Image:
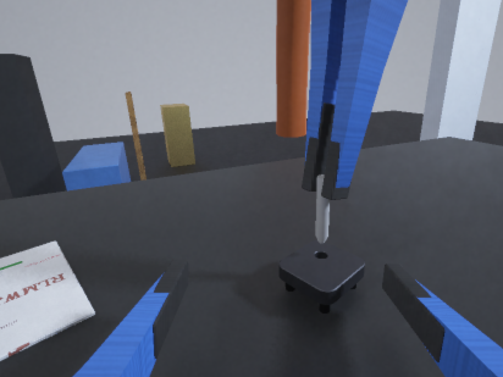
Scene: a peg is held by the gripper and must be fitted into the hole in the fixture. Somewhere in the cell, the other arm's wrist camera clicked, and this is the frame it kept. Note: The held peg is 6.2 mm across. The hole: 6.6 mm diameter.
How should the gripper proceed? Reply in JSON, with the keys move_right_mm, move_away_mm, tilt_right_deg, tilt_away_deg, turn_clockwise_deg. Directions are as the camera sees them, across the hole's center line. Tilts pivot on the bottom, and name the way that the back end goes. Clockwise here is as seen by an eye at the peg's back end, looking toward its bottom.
{"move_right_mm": 0.0, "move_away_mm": 0.0, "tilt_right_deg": 0, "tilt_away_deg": 0, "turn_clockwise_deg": 0}

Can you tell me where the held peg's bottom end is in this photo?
(321, 241)

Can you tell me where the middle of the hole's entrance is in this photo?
(321, 254)

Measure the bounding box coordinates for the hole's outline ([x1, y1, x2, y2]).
[314, 251, 327, 258]

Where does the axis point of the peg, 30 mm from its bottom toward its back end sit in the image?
(323, 185)

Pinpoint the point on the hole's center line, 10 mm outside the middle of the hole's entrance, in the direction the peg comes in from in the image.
(321, 237)

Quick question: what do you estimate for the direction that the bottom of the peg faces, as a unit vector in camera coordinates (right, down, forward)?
[0.03, 0.94, 0.34]

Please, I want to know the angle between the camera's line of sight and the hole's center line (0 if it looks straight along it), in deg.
57°

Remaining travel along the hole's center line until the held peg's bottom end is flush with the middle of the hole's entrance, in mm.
7.5 mm

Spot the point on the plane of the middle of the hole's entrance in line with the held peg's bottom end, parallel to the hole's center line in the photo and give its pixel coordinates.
(321, 254)
